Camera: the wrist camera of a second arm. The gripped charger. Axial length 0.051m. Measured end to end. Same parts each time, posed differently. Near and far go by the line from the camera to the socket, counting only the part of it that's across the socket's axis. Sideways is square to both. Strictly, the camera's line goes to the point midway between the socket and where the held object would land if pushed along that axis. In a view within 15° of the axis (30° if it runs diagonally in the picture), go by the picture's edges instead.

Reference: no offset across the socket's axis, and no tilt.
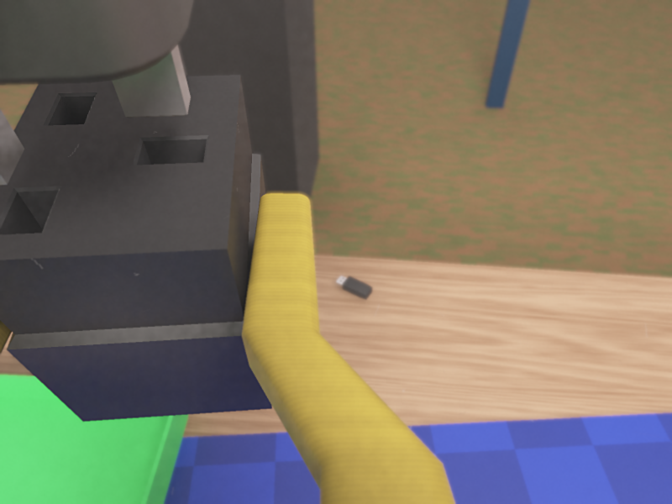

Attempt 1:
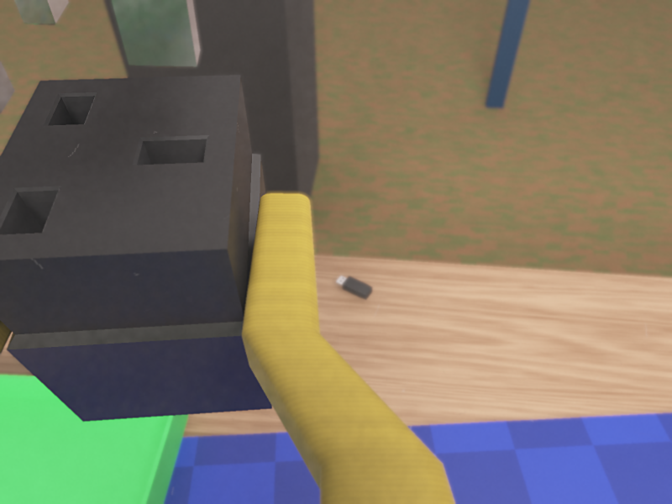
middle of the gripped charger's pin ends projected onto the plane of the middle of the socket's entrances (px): (137, 151)

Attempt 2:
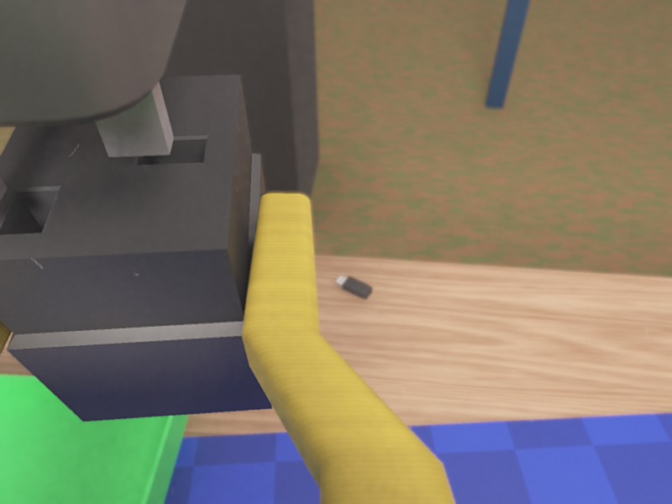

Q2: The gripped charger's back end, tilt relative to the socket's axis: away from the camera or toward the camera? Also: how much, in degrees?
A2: away, 4°

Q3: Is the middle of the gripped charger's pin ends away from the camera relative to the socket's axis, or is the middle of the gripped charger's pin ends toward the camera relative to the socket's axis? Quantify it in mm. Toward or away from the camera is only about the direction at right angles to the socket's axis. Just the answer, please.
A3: toward, 1.2 mm
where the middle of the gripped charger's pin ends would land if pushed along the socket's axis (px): (93, 165)
